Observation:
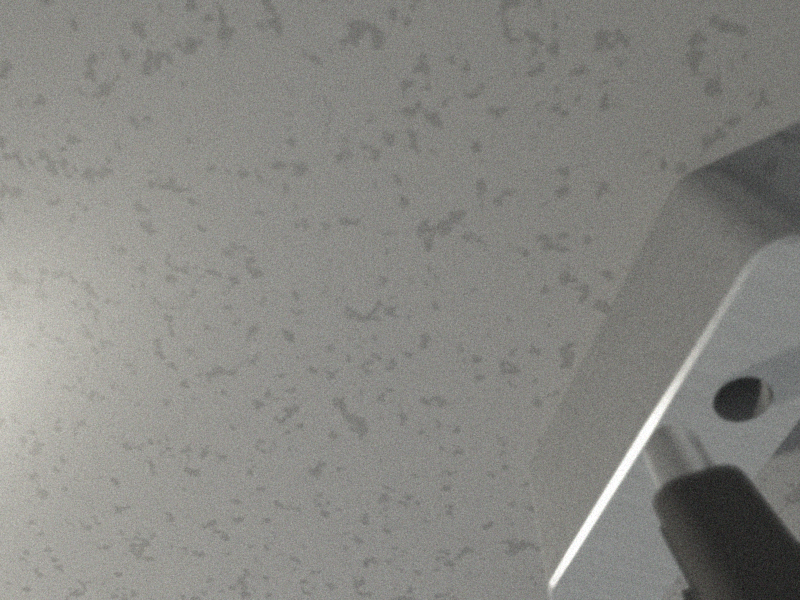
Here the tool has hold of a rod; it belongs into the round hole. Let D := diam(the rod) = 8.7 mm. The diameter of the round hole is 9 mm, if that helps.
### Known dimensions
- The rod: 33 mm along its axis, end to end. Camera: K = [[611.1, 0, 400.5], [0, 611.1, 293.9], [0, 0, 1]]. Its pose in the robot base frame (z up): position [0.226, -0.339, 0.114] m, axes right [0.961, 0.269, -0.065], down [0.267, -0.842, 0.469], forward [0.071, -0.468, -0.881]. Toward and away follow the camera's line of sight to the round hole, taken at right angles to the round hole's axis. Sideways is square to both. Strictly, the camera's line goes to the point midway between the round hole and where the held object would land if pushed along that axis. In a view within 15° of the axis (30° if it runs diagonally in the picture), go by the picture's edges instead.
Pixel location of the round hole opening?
[742, 399]

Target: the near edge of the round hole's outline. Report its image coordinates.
[732, 380]

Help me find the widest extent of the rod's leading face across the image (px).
61 px

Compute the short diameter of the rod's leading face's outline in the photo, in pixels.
52 px

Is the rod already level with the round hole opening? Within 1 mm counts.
no

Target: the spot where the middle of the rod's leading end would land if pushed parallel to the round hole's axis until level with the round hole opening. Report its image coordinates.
[659, 420]

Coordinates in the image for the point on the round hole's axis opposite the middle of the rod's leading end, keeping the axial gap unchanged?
[762, 429]

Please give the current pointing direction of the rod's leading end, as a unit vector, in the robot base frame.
[0.18, -0.20, -0.96]

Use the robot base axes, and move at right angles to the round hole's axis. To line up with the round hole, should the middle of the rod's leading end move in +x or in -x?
+x

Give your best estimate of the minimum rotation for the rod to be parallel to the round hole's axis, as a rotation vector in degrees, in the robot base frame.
[11, 10, 0]

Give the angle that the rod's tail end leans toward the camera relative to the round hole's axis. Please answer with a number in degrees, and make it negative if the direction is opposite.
15

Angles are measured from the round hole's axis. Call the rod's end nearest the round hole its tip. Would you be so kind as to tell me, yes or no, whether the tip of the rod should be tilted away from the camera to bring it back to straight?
No

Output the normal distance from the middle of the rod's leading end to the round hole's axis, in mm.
12.8 mm
